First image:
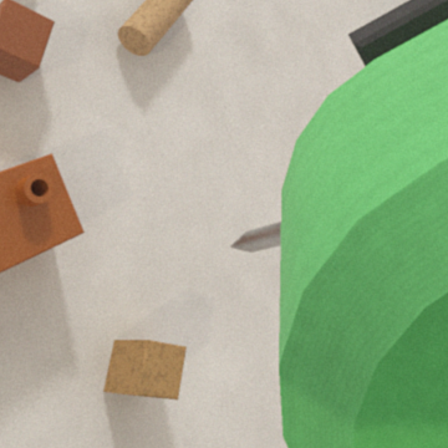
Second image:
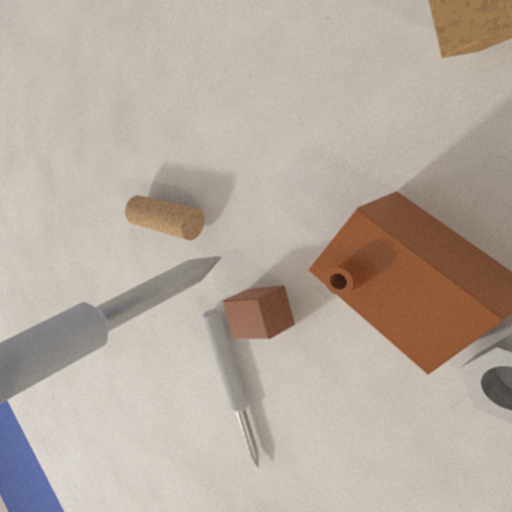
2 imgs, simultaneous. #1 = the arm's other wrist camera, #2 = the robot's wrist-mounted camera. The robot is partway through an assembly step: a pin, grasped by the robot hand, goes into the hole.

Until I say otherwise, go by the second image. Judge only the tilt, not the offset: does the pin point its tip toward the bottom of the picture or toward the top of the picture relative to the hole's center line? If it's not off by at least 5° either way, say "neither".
neither
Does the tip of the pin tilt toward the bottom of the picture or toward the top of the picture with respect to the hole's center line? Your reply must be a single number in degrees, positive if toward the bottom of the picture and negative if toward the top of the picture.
-4
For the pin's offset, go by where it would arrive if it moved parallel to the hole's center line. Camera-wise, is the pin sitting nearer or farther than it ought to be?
nearer
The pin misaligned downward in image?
No
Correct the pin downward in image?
Yes
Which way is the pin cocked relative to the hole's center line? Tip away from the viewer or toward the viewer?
toward
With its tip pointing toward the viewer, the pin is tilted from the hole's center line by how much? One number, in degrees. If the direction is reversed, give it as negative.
2
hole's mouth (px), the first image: x=39, y=187
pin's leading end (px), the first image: x=231, y=246
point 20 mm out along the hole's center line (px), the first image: x=65, y=177
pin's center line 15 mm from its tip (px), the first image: x=264, y=237
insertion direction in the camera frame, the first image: [-0.70, 0.26, 0.67]
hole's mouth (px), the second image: x=338, y=281
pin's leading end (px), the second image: x=219, y=257
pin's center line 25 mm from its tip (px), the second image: x=143, y=297
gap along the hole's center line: 77.0 mm
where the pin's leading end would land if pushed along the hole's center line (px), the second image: x=383, y=190
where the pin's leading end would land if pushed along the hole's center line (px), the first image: x=96, y=269
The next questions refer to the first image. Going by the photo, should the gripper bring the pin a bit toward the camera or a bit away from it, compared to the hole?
A bit toward the camera, 13.2 mm.
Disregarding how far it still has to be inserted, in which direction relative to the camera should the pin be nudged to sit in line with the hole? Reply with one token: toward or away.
toward
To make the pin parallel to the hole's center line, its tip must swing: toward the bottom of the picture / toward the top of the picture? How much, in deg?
3° up
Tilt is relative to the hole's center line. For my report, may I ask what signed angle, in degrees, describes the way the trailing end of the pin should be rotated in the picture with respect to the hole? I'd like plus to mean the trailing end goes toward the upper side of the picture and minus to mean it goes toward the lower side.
-3°
